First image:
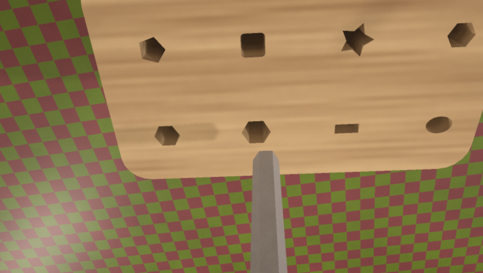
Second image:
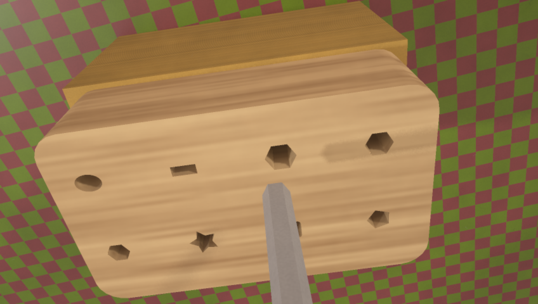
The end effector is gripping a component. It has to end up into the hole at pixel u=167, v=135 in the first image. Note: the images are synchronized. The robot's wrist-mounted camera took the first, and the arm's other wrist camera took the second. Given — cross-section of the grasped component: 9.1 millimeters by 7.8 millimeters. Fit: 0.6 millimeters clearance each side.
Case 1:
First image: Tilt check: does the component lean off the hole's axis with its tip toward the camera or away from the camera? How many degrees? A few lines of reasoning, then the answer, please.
Tip at (265,160)
30 mm back along its center line: (267,223)
If it were straight, that would be at (270,220)
The difference has a component of 3.3 px away from the camera
At about 2.71 px/mm, that's 3.3 / 2.71 = 1.2 mm
Its back end leans asin(1.2 / 30) = 2° that way, so its tip points toward the camera
Answer: 2° toward

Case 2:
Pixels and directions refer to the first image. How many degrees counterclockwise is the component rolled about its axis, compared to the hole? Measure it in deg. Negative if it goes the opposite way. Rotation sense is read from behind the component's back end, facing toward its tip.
-1

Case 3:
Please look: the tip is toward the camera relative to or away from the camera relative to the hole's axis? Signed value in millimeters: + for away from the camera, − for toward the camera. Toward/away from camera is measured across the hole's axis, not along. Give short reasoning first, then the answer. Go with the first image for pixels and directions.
The first image: tip at (265,160), hole at (167,135)
The second image: tip at (276,193), hole at (379,143)
Let g be the gap along the axis, d the offset away from the first image's camera, and s the offset to the right in the first image
s ≈ 37.7 mm
In the first image it looks -3.4 mm out along the axis: 0.54 g + 0.82 d - 0.2 s = -3.4
In the second image it looks -1.2 mm out along the axis: 0.55 g - 0.67 d - 0.49 s = -1.2
Solving: g = 20.8 mm, d = -8.7 mm
Answer: -8.7

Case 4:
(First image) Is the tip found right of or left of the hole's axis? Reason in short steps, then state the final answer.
Tip at (265,160), hole at (167,135)
Gap along the axis ≈ 20.8 mm
Pushed straight in, it lands at (263,130)
Its miss has a component of 94.5 px right
Scale that way ≈ 2.51 px/mm
Offset = 94.5 / 2.51 = 37.6 mm
Answer: Right

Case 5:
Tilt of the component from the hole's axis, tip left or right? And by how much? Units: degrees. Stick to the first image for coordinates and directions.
1° right

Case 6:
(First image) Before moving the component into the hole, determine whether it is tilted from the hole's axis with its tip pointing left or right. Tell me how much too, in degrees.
1° right

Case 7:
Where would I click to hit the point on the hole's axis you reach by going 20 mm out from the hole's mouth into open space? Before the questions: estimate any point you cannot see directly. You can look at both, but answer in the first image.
(156,164)

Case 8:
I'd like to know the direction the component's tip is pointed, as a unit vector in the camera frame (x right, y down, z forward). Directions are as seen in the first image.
[0.04, -0.54, 0.84]

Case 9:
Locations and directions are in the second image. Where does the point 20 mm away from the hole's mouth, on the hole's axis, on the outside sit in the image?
(396,174)

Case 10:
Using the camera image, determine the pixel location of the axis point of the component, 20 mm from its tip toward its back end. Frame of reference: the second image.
(282,233)

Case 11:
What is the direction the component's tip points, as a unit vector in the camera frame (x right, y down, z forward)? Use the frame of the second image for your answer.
[-0.07, -0.47, 0.88]

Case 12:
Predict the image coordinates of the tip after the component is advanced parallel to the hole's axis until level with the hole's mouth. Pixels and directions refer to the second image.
(273,159)
